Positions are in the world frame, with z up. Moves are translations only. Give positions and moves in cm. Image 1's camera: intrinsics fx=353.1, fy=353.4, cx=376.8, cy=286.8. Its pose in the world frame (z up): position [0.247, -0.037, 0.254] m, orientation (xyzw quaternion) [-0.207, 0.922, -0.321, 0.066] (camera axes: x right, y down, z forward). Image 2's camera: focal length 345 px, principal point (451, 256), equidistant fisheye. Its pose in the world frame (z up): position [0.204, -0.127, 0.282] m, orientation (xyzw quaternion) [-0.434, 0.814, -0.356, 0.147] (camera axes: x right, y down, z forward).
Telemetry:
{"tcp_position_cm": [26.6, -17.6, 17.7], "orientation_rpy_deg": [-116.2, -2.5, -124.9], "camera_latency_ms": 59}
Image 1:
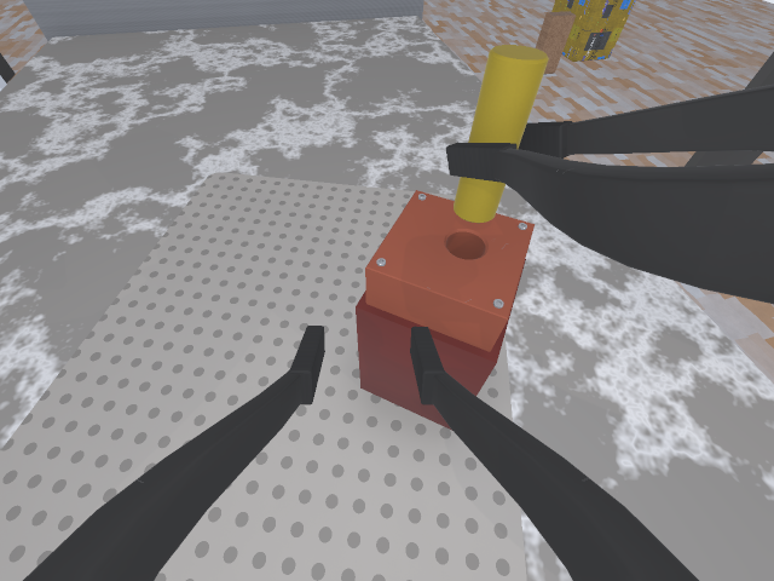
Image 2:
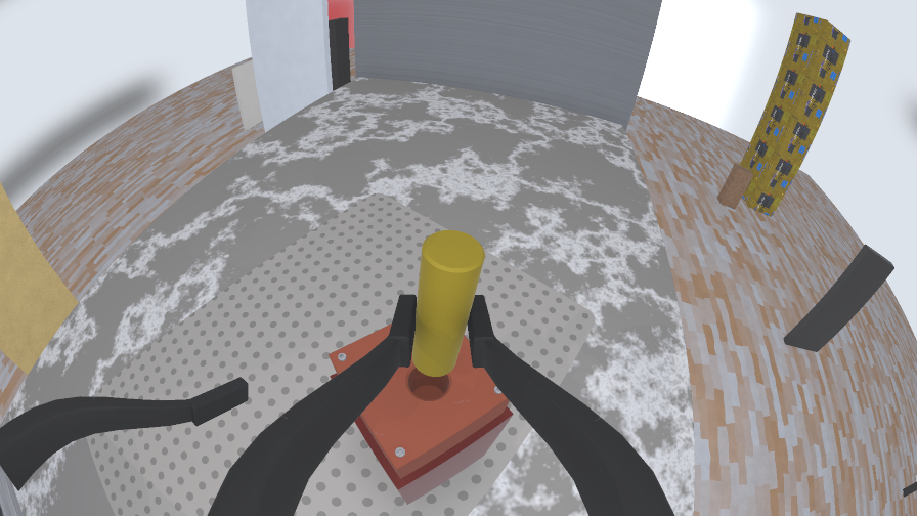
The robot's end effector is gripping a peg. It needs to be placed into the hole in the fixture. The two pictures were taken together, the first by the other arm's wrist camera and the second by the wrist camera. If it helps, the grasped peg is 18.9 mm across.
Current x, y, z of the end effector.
[26.6, -17.6, 17.7]
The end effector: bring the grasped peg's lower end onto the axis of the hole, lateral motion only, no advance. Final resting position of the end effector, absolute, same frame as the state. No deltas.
[26.5, -17.3, 17.7]
